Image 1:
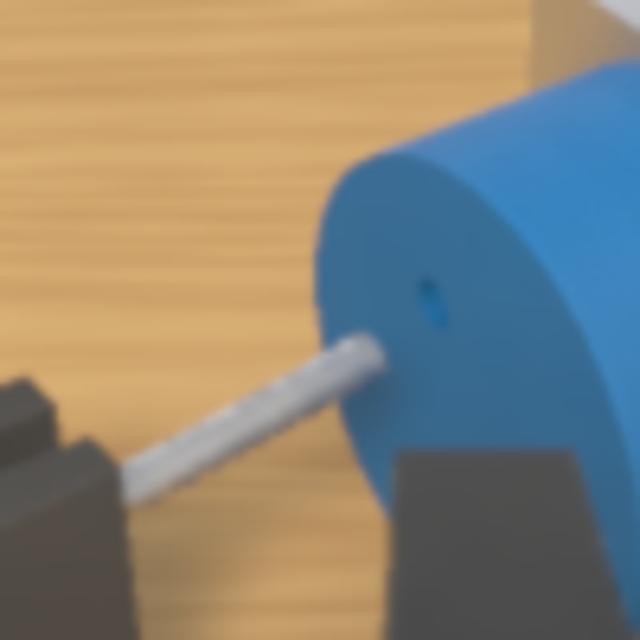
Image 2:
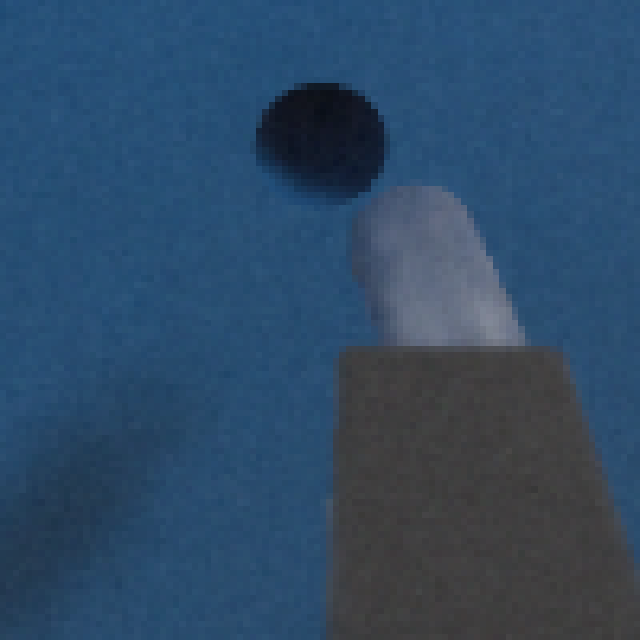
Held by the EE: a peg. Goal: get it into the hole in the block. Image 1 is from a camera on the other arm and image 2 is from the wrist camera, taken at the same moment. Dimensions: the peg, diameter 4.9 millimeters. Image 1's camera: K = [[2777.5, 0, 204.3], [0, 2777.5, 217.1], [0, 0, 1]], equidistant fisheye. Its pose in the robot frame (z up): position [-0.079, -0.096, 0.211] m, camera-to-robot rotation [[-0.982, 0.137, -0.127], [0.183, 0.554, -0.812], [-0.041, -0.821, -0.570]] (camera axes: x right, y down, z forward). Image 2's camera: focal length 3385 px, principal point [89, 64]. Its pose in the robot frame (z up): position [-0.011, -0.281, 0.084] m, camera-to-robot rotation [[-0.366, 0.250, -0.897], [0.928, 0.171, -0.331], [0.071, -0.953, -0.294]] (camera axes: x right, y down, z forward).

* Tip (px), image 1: [370, 355]
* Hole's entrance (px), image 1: [433, 304]
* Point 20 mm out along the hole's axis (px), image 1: [269, 373]
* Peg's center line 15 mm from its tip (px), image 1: [252, 421]
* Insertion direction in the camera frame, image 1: [0.85, -0.33, 0.41]
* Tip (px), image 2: [411, 243]
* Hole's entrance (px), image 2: [320, 145]
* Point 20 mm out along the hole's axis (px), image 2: [354, 327]
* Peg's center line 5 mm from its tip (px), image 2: [433, 298]
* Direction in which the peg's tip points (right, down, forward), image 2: [-0.08, -0.35, 0.93]
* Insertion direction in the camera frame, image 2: [0.01, -0.29, 0.96]
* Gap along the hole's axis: 9.8 mm
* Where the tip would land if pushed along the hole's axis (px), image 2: [390, 160]
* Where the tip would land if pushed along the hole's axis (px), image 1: [449, 321]
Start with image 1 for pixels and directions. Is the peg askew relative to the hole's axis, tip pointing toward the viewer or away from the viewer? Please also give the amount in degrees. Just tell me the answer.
1° away
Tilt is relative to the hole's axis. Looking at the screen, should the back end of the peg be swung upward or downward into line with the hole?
upward
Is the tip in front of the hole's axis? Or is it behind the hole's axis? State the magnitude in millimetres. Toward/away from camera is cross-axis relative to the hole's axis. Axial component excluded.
1.9 mm in front
